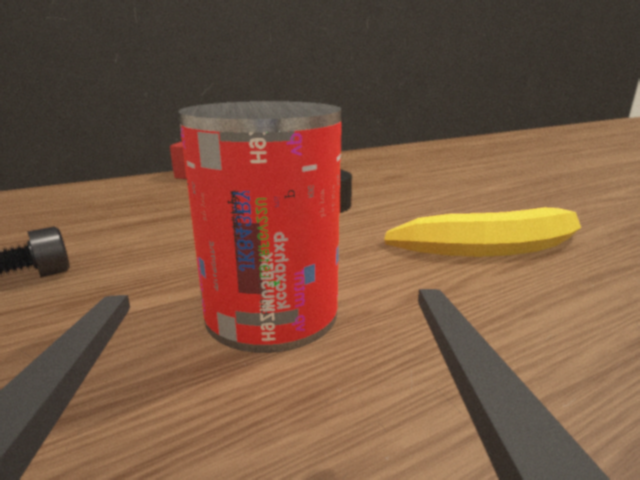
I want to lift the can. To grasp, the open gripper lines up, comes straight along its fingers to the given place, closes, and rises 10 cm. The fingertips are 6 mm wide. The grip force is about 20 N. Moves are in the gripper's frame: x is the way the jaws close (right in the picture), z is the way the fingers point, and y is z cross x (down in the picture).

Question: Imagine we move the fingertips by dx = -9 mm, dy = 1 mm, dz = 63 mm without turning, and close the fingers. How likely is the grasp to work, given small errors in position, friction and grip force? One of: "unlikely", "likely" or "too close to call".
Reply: too close to call

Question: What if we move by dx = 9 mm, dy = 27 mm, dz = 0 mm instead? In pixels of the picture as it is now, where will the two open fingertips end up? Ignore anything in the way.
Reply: [166, 363] and [435, 356]

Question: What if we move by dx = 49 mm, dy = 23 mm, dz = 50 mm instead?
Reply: [280, 286] and [488, 282]

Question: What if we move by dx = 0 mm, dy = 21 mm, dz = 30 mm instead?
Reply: [163, 307] and [396, 302]

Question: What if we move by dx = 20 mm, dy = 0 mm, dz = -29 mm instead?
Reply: [163, 353] and [511, 344]
